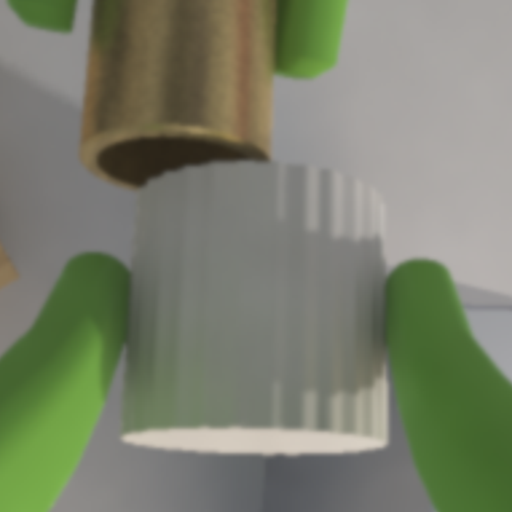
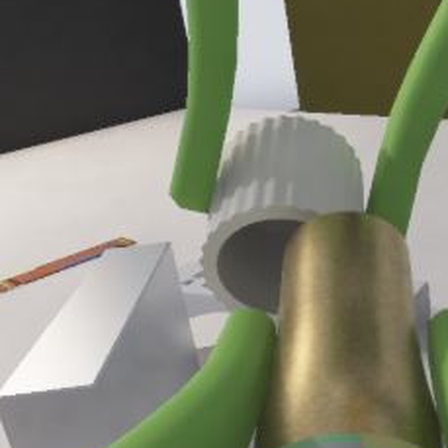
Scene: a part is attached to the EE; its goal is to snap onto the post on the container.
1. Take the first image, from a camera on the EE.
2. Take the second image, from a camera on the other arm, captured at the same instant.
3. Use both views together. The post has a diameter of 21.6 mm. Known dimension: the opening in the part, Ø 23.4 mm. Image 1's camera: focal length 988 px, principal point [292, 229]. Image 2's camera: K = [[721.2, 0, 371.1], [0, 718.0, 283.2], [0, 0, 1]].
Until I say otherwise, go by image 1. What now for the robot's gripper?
Move the part 10.0 mm left and 6.7 mm towards the camera. Then guide it straight on.
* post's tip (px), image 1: [175, 166]
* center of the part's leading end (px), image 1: [260, 205]
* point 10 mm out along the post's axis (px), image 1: [170, 252]
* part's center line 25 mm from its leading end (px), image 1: [254, 418]
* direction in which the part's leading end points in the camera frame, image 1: [0.02, -0.95, 0.30]
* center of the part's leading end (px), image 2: [283, 270]
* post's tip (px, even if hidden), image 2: [346, 258]
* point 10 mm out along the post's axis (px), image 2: [346, 221]
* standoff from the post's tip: 1.9 mm
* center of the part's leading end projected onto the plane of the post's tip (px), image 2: [282, 277]
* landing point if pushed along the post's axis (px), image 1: [261, 190]
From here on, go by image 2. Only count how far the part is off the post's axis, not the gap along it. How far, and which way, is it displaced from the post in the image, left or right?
10.9 mm left
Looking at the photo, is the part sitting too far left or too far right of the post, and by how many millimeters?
Too far left, 10.9 mm
